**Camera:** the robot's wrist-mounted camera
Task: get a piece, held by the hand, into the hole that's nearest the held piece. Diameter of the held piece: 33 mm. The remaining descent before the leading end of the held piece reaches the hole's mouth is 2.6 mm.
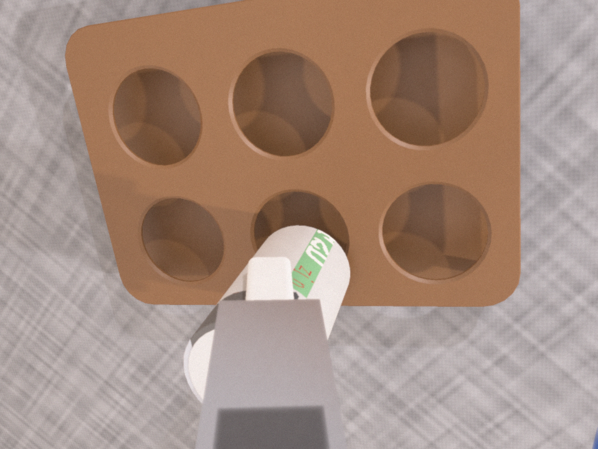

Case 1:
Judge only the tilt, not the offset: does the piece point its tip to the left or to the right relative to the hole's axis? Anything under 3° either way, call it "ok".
ok
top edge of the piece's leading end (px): (303, 225)
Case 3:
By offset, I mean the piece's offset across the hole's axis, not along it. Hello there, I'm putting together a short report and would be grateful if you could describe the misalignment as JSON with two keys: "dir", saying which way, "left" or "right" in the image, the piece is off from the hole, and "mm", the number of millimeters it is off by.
{"dir": "right", "mm": 2.4}
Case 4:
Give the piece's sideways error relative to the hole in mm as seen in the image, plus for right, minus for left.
+2.4 mm
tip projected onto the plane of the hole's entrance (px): (305, 265)
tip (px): (303, 268)
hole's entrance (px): (298, 238)
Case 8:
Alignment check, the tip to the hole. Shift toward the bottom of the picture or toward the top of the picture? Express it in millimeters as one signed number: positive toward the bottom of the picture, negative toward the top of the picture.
-10.2
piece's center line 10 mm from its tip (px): (296, 282)
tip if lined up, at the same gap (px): (296, 241)
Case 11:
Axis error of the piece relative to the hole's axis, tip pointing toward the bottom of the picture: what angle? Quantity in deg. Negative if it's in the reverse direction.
-2
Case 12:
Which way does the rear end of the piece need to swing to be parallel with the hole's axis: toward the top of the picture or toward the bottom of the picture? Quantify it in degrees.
up, 2°
